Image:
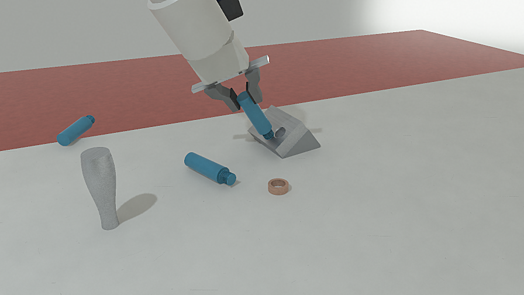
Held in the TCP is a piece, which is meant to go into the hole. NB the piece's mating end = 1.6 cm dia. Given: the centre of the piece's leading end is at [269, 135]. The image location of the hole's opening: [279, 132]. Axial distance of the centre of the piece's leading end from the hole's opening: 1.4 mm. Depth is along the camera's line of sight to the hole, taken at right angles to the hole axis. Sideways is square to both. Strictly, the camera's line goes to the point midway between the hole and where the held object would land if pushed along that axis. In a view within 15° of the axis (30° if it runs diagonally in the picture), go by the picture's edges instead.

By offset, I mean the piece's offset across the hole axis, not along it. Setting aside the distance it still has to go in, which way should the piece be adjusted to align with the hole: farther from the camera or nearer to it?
Nearer
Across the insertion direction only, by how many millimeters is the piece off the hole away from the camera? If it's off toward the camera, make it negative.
+8 mm
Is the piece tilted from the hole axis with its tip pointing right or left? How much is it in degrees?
Left, 5.9°
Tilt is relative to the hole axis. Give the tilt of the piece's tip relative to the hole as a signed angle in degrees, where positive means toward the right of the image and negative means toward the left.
-5.9°
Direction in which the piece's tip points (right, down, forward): [0.42, 0.61, 0.67]
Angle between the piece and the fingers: 0.0°
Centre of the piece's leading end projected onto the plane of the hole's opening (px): [269, 136]
